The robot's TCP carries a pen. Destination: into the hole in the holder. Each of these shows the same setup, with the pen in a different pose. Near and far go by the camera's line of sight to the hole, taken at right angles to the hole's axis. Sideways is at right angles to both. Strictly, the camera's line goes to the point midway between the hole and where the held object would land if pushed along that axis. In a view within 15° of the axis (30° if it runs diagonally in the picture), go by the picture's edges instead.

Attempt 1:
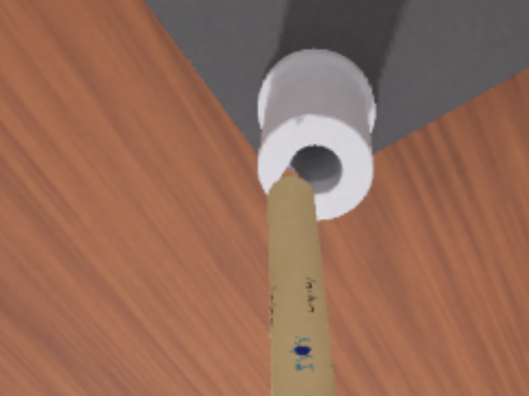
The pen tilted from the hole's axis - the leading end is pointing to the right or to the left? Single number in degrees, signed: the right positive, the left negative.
-4
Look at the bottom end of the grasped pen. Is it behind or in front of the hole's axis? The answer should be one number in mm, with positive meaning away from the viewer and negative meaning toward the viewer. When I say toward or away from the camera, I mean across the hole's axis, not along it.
-4.0
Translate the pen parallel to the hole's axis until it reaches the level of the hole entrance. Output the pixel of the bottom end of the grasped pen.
x=290, y=152

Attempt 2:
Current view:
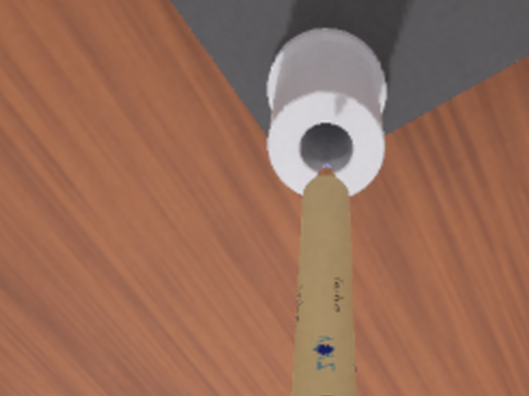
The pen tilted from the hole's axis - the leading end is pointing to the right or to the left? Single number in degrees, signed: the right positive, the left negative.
0
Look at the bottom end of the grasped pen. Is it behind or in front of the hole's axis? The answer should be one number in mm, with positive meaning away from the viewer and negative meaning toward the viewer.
0.0
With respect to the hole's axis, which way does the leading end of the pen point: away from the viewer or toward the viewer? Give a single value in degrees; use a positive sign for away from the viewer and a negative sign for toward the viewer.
0
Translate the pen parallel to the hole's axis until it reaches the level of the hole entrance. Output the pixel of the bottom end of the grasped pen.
x=326, y=149

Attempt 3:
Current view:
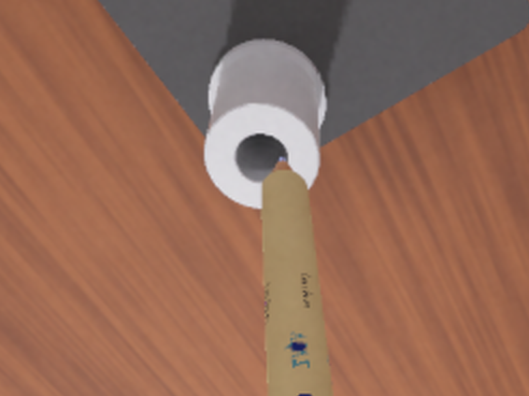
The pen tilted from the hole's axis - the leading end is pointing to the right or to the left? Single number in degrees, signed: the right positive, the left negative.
-4
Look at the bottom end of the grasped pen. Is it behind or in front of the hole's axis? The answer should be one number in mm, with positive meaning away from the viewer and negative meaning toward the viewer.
-6.1
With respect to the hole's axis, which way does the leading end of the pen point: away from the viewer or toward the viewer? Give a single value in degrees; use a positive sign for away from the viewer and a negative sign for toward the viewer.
0
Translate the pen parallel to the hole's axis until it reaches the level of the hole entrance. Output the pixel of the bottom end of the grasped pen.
x=283, y=137

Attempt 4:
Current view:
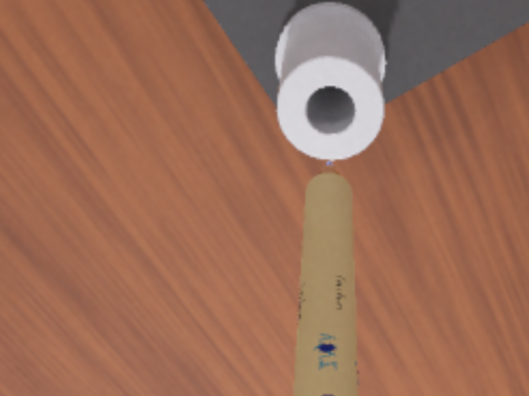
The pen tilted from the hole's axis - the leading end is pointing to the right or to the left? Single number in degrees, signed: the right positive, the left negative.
0
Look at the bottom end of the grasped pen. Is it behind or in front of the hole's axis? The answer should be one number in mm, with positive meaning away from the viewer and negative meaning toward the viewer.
-0.5
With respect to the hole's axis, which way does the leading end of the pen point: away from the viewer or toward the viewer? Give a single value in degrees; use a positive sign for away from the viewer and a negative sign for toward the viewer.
0
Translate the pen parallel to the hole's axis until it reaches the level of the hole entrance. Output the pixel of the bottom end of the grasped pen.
x=329, y=109

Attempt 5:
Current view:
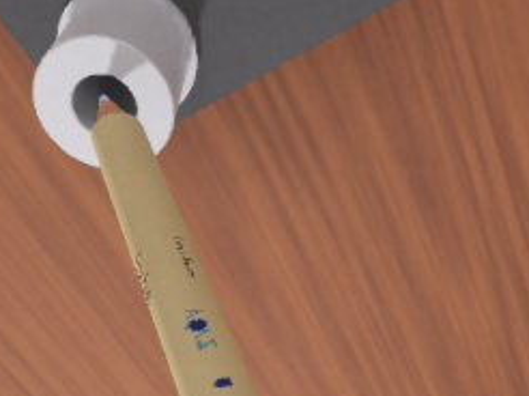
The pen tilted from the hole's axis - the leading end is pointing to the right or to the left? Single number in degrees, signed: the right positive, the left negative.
-22
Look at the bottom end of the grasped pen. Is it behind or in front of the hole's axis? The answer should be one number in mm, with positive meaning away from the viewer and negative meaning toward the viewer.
-2.2
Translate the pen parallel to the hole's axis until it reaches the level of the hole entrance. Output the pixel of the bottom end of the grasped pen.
x=104, y=94

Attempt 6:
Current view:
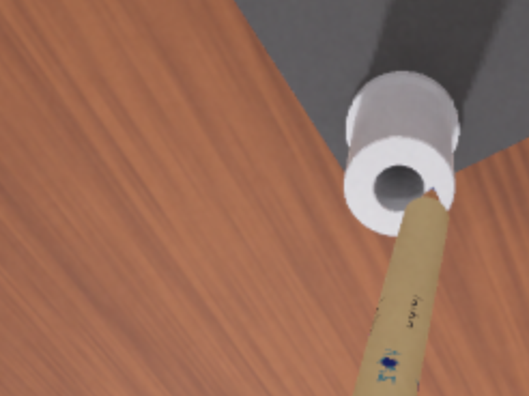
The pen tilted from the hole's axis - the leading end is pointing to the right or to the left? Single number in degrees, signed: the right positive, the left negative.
6
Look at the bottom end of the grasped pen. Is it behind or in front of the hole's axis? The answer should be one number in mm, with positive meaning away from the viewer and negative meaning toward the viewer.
-6.4
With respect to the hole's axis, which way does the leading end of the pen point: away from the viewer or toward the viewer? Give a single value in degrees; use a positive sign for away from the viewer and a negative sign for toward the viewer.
2
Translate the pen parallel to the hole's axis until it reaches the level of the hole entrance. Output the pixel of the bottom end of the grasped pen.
x=432, y=165

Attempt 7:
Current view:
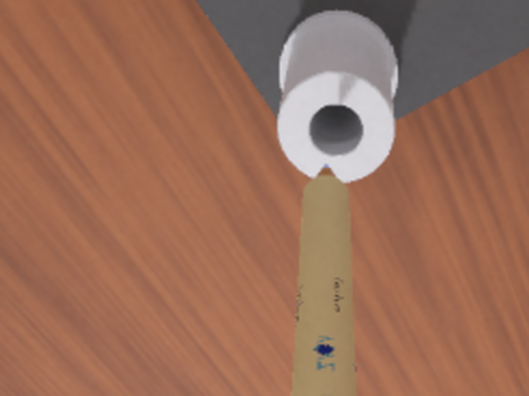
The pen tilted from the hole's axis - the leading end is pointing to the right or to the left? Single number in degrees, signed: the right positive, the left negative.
-1
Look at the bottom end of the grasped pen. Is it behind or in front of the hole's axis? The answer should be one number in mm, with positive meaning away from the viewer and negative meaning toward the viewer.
3.7
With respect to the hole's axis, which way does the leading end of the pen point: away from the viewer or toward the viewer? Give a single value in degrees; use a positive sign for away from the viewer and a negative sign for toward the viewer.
0
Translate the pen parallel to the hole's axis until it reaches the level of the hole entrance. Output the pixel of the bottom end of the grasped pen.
x=327, y=145
